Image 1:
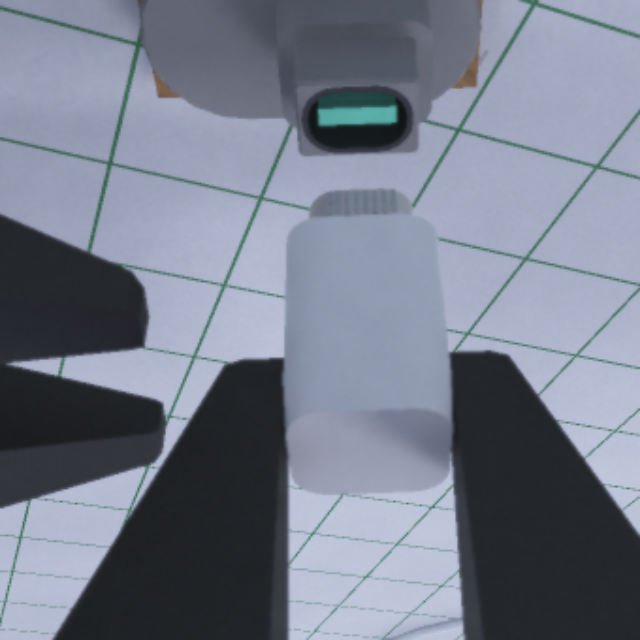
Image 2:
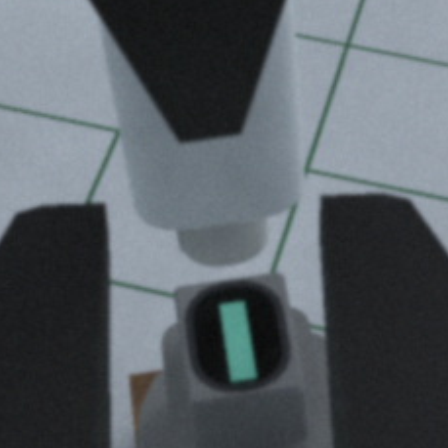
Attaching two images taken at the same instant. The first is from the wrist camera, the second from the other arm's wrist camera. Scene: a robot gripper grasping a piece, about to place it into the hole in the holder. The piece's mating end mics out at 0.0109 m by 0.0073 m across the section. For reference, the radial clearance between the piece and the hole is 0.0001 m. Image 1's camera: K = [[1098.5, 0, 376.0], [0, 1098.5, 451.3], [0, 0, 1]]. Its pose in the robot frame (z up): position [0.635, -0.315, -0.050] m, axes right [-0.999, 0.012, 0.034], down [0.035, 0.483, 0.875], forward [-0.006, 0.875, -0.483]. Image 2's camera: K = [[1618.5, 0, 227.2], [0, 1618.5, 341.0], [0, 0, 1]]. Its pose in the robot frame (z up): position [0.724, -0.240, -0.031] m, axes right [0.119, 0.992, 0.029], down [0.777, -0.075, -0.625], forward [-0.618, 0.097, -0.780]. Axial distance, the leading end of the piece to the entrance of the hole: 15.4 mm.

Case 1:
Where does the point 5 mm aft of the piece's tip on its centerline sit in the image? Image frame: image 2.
[215, 174]

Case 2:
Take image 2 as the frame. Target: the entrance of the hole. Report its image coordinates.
[237, 335]

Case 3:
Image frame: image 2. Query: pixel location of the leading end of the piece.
[221, 217]

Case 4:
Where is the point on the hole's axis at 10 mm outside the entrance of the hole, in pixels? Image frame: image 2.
[227, 261]

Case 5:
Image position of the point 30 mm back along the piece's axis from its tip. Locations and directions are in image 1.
[369, 449]

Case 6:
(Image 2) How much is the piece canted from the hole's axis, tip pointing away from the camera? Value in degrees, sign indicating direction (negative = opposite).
0

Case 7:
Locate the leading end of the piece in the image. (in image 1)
[361, 214]

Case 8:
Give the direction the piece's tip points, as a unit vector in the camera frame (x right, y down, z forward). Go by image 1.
[-0.03, -0.81, 0.58]

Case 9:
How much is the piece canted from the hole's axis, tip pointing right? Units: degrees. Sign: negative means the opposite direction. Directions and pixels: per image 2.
0

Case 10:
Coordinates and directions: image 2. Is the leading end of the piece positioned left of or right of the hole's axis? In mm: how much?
Left, 0.1 mm

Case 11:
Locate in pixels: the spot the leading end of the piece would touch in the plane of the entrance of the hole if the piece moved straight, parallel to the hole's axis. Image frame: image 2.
[236, 334]

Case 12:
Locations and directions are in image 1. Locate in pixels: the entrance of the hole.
[357, 120]

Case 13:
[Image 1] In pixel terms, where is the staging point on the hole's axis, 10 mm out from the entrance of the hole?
[359, 180]

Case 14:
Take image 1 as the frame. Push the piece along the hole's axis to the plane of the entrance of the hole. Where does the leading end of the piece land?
[357, 120]
